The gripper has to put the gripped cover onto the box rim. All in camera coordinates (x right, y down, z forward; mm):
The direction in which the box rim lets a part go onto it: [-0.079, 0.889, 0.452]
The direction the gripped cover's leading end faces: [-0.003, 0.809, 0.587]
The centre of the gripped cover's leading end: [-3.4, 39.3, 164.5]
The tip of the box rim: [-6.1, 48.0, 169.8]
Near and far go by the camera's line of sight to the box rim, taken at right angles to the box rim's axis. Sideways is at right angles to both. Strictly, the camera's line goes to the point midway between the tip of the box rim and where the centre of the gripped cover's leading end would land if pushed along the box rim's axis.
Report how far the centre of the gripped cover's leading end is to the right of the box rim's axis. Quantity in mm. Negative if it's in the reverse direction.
1.9

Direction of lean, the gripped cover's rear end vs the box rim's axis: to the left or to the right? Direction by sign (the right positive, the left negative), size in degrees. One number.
-4

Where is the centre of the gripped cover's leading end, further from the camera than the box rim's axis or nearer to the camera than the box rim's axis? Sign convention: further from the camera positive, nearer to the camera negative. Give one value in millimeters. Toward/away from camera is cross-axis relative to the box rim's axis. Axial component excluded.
-0.6

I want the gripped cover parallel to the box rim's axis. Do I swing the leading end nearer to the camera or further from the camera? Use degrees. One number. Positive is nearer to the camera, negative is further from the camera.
9
